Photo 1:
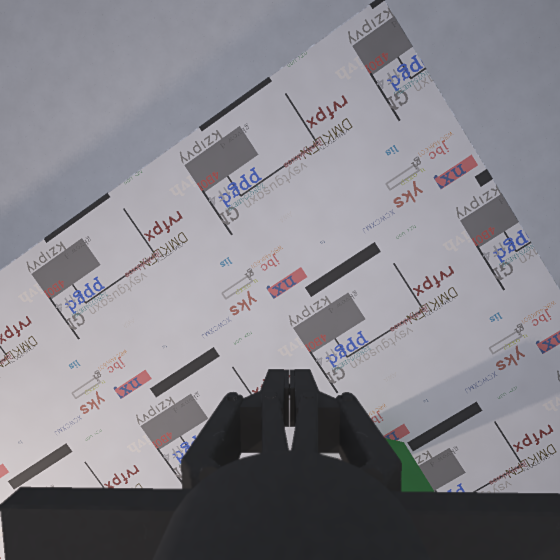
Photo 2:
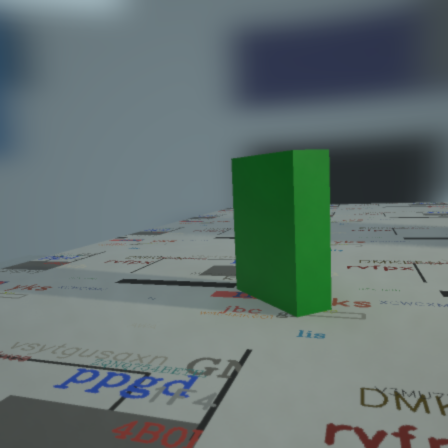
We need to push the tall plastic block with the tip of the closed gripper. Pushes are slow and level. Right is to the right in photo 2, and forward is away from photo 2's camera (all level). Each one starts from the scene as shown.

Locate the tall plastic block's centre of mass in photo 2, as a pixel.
[277, 227]

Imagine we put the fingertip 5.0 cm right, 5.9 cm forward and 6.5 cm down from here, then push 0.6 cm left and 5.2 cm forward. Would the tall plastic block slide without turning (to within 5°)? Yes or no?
No

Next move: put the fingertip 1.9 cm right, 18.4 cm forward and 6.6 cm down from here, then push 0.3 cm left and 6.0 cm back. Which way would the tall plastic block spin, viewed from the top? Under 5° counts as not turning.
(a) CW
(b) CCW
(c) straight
b
